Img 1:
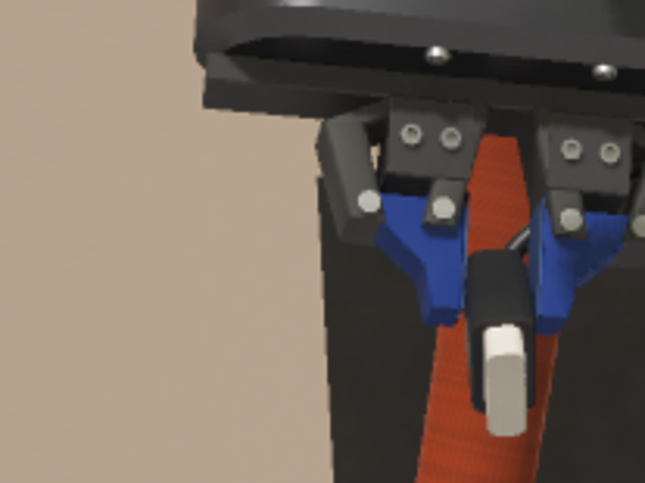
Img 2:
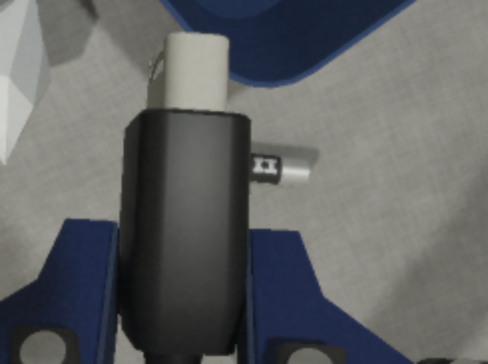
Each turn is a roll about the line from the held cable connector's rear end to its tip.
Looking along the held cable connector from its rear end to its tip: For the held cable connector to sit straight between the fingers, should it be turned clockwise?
No
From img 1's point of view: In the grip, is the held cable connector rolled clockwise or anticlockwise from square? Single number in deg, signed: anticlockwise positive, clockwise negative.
9
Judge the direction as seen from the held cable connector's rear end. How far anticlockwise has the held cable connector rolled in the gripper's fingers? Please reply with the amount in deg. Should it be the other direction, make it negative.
-9
